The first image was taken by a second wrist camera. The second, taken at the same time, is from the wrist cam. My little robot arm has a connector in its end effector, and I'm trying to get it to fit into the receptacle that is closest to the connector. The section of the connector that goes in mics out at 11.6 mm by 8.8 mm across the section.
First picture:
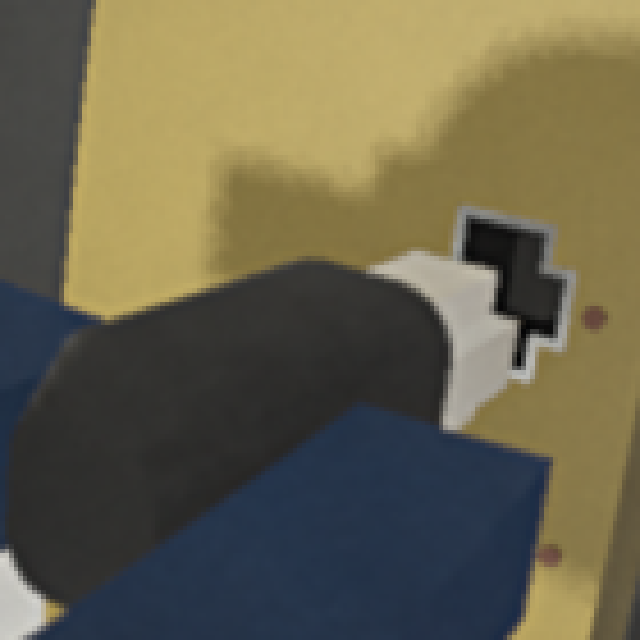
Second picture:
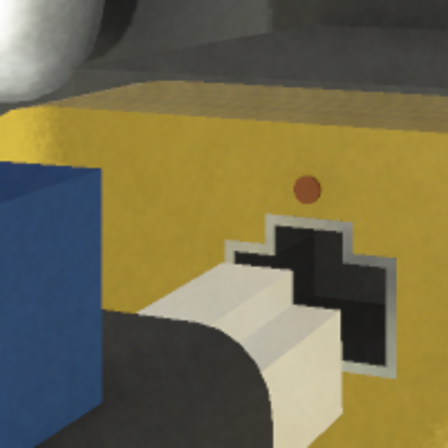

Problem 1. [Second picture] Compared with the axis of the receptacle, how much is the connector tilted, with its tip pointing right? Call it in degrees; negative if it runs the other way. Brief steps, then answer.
Tip at (260, 349)
10 mm back along its center line: (187, 403)
If it were straight, that would be at (187, 395)
The difference has a component of 0.0 px right
At about 15.18 px/mm, that's 0.0 / 15.18 = 0.0 mm
Its rear end leans asin(0.0 / 10) = 0° that way
Answer: 0
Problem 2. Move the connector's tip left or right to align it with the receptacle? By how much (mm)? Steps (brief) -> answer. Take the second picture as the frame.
Tip at (260, 349), receptacle at (308, 307)
Gap along the axis ≈ 10.0 mm
Pushed straight in, it lands at (320, 310)
Its miss has a component of 12.2 px right
Scale that way ≈ 12.95 px/mm
Offset = 12.2 / 12.95 = 0.9 mm
Answer: left, 0.9 mm
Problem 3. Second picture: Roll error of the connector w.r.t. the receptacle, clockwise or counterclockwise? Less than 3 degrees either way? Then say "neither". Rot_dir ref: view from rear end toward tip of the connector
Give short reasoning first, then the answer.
Across its tip, its midline runs from (259, 282) to (261, 415)
Matched to the receptacle, that would run from (259, 282) to (261, 415)
So it's rolled about 0°
Answer: neither
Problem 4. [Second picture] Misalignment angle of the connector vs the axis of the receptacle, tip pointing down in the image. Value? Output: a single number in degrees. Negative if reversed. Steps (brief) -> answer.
Tip at (260, 349)
10 mm back along its center line: (187, 403)
If it were straight, that would be at (187, 395)
The difference has a component of 7.5 px down in the image
At about 16.99 px/mm, that's 7.5 / 16.99 = 0.4 mm
Its rear end leans asin(0.4 / 10) = 2° that way, so its tip points up in the image
Answer: -2
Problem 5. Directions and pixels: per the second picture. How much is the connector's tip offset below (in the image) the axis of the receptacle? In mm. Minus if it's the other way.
0.1
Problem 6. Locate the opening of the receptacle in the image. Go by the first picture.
(495, 294)
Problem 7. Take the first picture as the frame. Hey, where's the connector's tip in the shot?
(446, 334)
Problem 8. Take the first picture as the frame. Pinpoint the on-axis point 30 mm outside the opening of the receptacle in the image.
(326, 397)
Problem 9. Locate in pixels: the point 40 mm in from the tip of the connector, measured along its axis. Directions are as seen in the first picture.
(104, 510)
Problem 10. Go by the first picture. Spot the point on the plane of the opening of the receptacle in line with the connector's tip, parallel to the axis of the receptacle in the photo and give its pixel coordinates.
(492, 304)
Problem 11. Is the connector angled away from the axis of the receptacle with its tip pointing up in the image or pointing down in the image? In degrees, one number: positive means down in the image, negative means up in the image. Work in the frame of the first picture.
0
